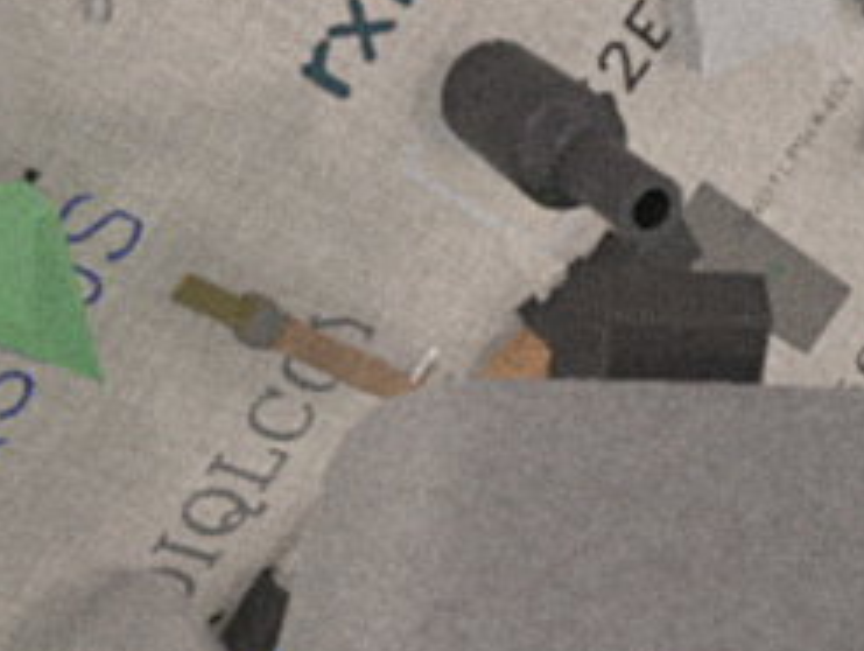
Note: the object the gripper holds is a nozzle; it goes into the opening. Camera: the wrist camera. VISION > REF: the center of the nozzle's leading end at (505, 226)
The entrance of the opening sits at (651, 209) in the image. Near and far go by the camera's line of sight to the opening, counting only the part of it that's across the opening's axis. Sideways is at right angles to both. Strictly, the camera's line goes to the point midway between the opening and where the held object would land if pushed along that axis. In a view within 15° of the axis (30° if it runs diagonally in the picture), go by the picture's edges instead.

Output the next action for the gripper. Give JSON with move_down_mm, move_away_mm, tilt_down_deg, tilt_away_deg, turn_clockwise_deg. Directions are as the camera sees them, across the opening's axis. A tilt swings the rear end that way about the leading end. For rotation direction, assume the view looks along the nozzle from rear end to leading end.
{"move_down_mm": -18.8, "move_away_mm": 24.2, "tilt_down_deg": -5, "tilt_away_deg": -5, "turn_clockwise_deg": 0}
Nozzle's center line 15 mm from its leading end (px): (544, 272)
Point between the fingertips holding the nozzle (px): (613, 322)
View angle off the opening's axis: 40°
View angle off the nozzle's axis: 41°
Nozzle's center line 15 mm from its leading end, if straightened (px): (544, 262)
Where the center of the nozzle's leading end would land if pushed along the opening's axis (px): (501, 223)
